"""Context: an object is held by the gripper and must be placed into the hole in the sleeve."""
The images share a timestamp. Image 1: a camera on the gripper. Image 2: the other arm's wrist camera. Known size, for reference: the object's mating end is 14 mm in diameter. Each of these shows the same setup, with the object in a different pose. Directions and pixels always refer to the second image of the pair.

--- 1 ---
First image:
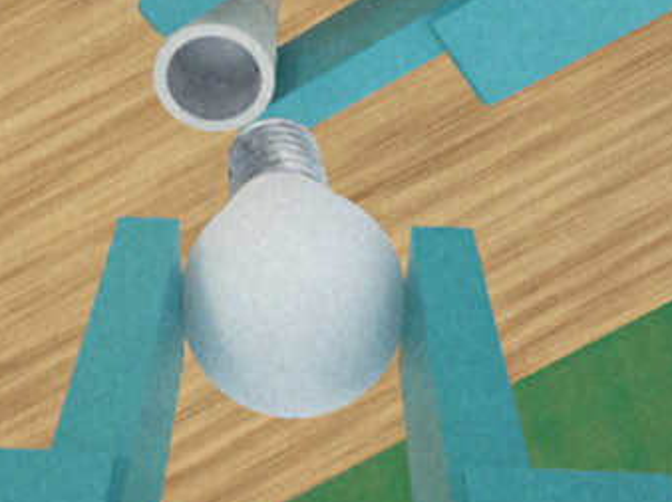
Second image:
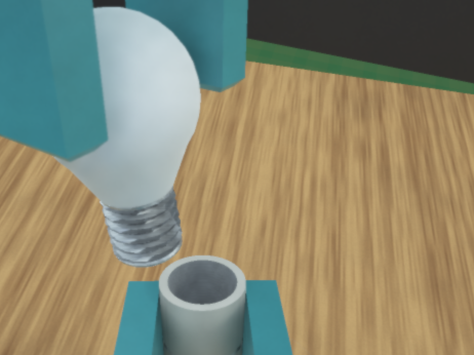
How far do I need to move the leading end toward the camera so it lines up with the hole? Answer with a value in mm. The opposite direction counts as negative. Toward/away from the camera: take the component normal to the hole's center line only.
-3.8
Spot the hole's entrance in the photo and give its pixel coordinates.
(202, 281)
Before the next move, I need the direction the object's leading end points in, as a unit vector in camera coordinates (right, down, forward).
[0.12, 0.81, 0.58]

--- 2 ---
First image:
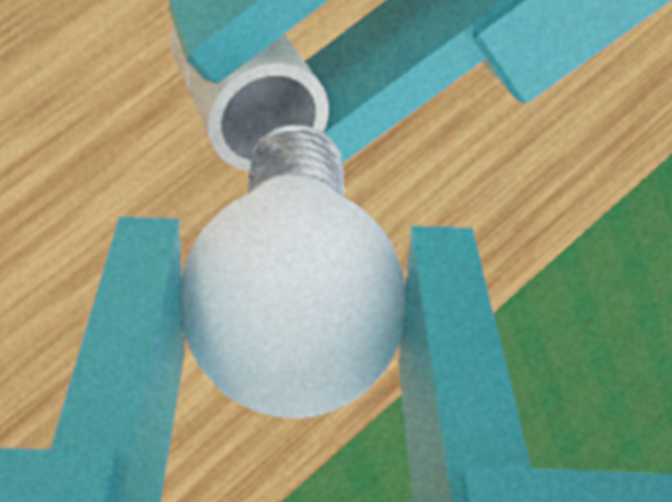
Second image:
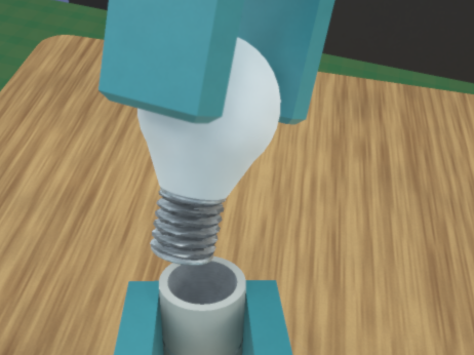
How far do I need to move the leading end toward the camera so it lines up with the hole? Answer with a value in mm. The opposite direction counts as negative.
0.6
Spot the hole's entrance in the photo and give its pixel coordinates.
(202, 281)
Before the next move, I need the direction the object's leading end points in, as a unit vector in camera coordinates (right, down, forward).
[-0.18, 0.94, 0.30]

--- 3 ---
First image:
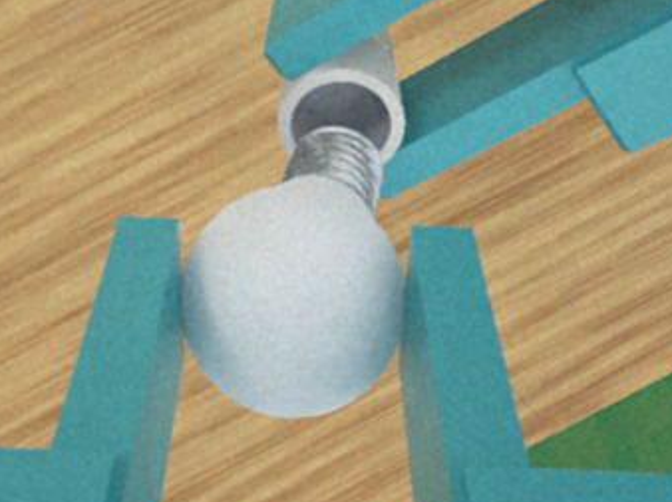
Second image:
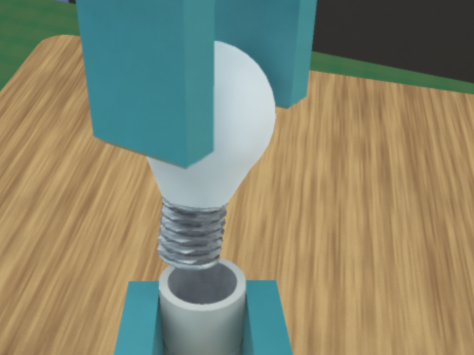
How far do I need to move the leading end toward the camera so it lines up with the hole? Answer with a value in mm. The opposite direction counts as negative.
2.6
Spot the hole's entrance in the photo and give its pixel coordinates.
(202, 281)
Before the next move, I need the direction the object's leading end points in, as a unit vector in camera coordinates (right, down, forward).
[-0.10, 0.92, 0.38]

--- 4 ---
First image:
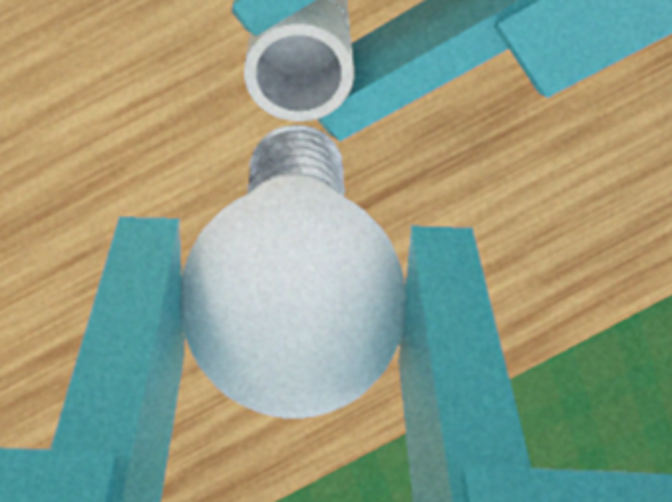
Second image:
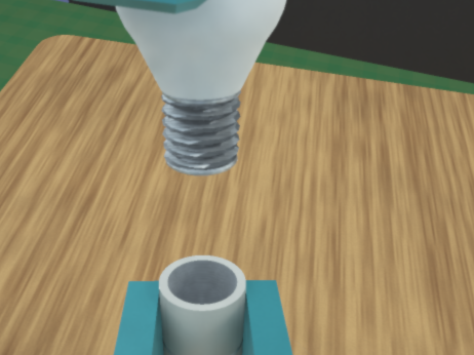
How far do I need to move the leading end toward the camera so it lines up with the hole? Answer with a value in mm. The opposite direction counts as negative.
0.0
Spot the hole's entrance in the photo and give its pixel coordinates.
(202, 281)
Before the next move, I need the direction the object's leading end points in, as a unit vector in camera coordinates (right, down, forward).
[0.01, 0.84, 0.54]
